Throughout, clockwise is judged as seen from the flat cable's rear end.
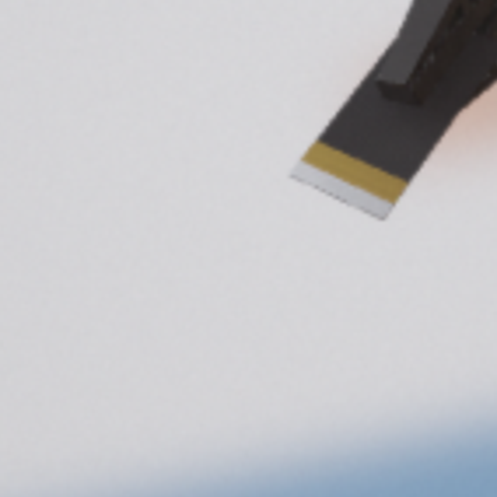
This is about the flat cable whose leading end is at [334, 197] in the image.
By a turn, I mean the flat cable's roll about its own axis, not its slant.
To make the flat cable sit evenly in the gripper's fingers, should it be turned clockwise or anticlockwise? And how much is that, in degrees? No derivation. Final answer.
17° clockwise

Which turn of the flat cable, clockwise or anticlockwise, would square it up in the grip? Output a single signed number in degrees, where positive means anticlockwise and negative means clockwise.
-17
